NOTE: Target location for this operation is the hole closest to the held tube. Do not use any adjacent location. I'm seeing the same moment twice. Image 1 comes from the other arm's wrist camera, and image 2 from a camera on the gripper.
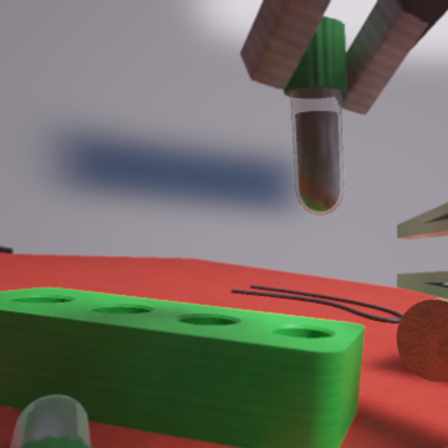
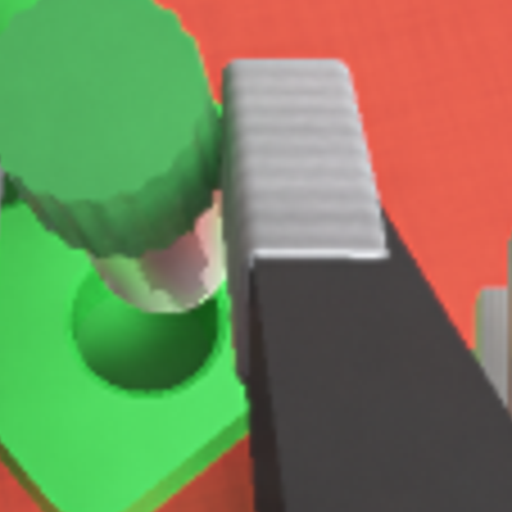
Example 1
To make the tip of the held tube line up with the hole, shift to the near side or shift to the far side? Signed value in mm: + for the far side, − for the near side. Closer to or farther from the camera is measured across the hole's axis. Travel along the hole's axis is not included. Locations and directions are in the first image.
1
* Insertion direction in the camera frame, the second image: [0.00, 0.25, 0.97]
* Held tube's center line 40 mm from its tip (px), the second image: (91, 93)
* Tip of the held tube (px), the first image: (321, 214)
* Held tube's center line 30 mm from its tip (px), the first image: (315, 78)
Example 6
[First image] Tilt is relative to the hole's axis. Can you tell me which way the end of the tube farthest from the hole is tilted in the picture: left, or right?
Left
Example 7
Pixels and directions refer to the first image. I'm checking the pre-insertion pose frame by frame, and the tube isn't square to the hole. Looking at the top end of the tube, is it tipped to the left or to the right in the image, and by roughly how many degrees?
To the left, about 7°
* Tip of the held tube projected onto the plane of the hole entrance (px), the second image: (161, 335)
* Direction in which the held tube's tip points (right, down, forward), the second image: [0.16, 0.24, 0.96]
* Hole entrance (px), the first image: (302, 330)
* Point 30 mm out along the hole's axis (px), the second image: (153, 232)
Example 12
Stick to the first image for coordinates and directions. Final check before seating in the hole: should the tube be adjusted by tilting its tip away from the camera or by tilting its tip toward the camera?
It should be adjusted by tilting its tip 6° toward the camera.
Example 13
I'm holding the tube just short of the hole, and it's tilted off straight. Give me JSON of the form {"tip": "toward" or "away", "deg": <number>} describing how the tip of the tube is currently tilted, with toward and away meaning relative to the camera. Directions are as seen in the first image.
{"tip": "away", "deg": 6}
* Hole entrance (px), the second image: (145, 317)
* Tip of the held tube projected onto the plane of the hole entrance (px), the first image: (311, 332)
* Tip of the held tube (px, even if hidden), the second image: (171, 259)
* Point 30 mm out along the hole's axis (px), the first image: (312, 205)
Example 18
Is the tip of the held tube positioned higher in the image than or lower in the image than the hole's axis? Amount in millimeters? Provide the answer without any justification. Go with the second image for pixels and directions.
Lower, 2 mm
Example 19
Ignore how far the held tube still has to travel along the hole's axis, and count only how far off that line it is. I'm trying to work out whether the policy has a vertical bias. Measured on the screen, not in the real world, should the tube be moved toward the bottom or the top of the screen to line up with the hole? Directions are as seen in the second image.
Top
